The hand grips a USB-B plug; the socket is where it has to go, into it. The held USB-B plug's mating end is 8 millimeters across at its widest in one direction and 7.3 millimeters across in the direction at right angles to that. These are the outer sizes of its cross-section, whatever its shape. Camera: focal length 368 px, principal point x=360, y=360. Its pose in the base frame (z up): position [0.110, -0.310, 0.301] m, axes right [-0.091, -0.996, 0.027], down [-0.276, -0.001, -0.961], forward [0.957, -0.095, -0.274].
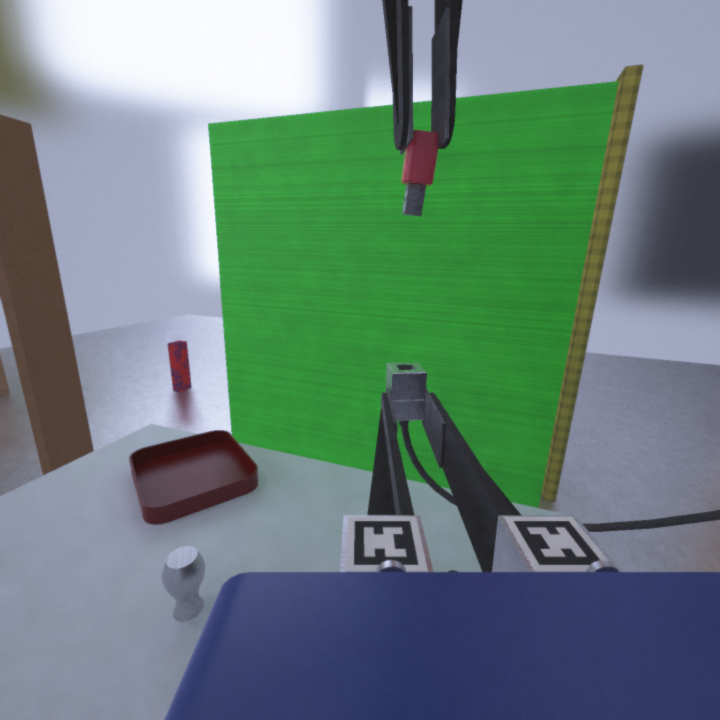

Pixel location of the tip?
x=411, y=215
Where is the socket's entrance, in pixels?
x=405, y=367
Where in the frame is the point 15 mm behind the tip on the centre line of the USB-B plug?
x=417, y=176
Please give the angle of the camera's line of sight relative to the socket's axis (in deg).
72.9
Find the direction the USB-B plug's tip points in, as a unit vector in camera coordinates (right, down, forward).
[-0.11, 0.92, 0.37]
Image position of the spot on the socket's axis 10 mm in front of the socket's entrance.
x=406, y=346
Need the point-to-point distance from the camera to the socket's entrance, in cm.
17.5 cm
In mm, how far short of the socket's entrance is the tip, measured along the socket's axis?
67.1 mm
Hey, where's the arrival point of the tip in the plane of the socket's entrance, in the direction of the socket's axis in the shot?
x=405, y=367
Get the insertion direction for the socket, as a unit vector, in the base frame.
[0.00, -0.02, -1.00]
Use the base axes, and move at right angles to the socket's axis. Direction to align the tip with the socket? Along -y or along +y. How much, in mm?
0.0 mm
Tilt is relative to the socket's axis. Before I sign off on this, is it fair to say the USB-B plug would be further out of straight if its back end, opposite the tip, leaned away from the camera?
No
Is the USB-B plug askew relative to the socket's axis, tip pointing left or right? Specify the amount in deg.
6.7 degrees left
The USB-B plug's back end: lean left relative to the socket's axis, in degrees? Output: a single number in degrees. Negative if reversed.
-6.7
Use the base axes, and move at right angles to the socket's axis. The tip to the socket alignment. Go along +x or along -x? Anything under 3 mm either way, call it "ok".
ok
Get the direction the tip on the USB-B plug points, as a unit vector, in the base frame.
[0.11, 0.07, -0.99]
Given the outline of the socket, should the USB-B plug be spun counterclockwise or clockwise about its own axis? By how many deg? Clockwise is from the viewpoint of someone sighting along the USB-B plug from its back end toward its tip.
3.5 degrees counterclockwise
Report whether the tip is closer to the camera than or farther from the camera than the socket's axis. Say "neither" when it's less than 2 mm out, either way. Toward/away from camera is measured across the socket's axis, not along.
neither
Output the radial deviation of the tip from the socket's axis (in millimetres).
0.2
